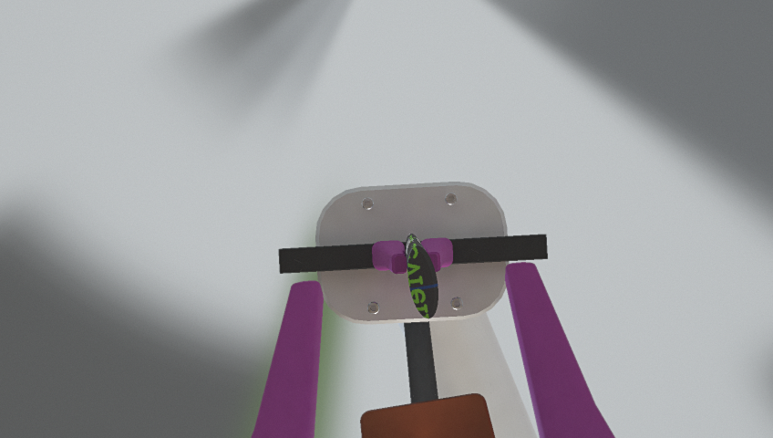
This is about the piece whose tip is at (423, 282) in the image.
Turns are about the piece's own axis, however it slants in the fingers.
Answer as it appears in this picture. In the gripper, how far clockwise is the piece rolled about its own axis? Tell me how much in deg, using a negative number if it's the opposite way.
-6.5
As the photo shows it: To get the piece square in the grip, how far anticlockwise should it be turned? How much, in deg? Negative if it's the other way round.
-6.5
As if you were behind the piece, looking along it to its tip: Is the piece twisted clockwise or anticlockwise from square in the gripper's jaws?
clockwise
